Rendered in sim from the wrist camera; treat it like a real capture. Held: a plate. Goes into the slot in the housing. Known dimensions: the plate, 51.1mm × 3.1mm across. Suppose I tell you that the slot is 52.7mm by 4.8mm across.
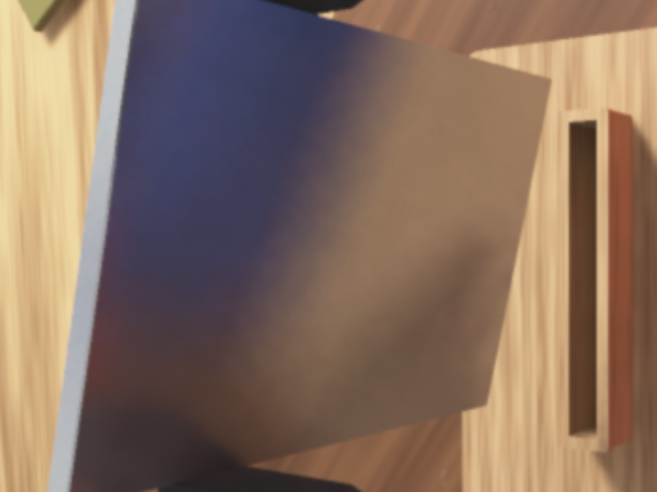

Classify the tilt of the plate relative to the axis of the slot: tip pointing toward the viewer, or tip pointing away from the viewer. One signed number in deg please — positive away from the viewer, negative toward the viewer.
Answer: -2
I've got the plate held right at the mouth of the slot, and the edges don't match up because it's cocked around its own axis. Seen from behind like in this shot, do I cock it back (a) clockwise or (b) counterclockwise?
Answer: b
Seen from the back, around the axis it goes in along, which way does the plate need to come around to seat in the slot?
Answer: Counterclockwise
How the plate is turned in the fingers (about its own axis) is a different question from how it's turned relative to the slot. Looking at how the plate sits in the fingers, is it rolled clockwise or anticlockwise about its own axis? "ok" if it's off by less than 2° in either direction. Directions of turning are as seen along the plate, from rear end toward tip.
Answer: clockwise
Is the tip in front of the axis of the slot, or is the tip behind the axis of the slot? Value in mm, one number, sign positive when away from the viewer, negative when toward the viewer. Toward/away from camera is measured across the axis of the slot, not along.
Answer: 3.7
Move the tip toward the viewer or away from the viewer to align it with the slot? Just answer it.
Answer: toward
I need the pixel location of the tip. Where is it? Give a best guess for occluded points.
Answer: [510, 244]
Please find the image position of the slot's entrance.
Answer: [582, 279]
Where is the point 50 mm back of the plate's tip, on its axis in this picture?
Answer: [310, 245]
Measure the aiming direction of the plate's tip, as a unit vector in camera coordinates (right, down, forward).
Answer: [0.65, 0.00, 0.76]
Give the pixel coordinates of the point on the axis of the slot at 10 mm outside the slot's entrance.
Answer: [558, 281]
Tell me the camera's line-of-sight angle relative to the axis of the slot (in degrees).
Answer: 21°
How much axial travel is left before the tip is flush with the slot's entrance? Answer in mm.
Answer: 19.1 mm
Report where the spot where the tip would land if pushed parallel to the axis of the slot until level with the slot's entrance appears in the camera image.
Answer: [559, 244]
